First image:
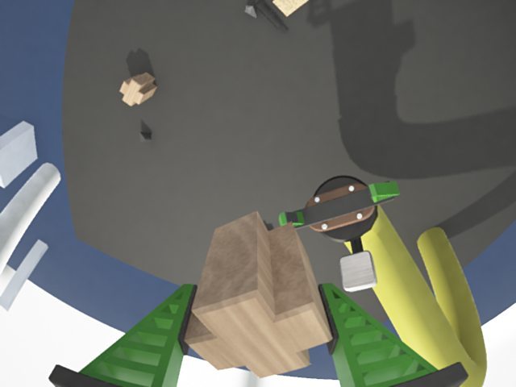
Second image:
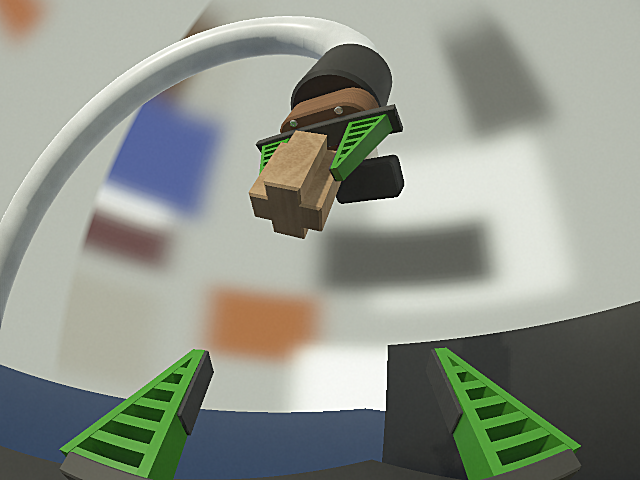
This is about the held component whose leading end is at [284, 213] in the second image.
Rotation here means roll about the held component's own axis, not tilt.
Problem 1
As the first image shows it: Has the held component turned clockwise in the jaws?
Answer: no
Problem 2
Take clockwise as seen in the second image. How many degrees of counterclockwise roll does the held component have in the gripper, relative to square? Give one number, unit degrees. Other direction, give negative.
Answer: -26
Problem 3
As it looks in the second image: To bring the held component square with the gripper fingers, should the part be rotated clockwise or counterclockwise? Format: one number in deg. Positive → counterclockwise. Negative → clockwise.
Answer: 26
